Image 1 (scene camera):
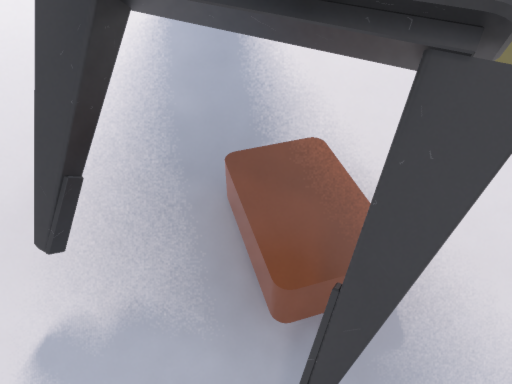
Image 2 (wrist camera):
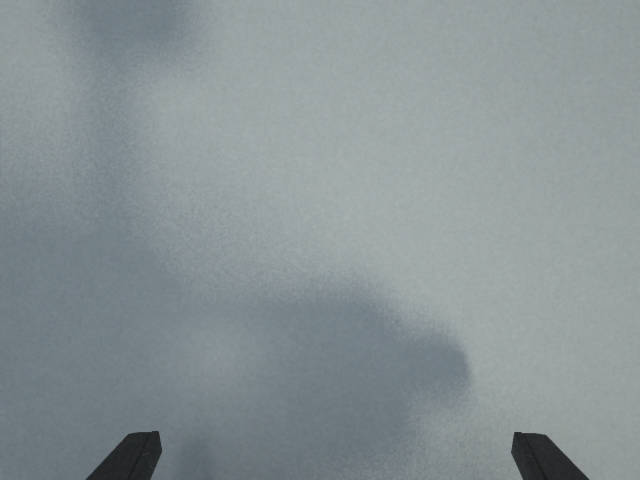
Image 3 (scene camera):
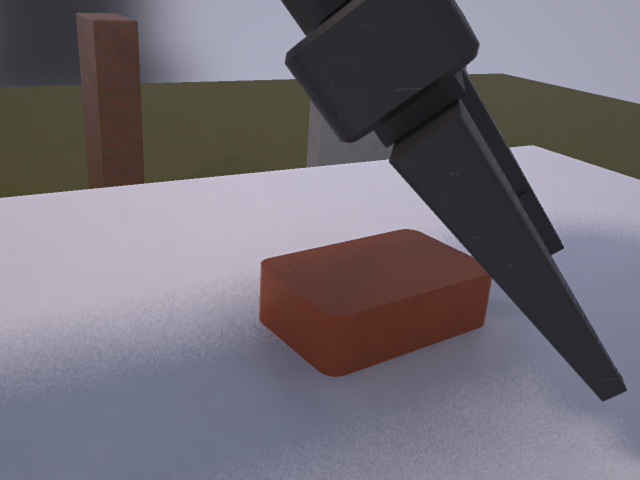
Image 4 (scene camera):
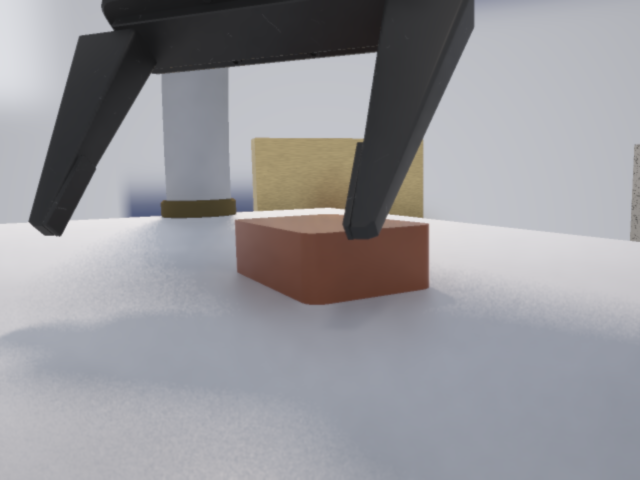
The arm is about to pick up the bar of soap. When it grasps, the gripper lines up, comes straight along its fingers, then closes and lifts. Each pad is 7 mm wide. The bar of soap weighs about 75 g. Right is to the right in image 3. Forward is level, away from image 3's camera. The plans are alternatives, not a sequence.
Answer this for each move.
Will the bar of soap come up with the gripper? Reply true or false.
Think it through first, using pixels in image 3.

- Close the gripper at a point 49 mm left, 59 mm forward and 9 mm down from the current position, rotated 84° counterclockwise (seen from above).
Open fingertips: (303, 237) and (524, 271)
Their height above the table: 17 mm
Way in: clear.
The fingers overlap it by 11 mm from their tips.
They meet a corner or a slope.
That's too steep for friction to hold.
Answer: false

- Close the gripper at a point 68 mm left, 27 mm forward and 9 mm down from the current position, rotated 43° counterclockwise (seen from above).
Open fingertips: (303, 240) and (455, 340)
Their height above the table: 18 mm
Way in: clear.
The fingers overlap it by 11 mm from their tips.
Width at the pads: 50 mm
Once gripped, the pads press on it head-on.
Weight: about 75 g
Center of mass: (376, 293)
The pads can hold that.
Answer: true
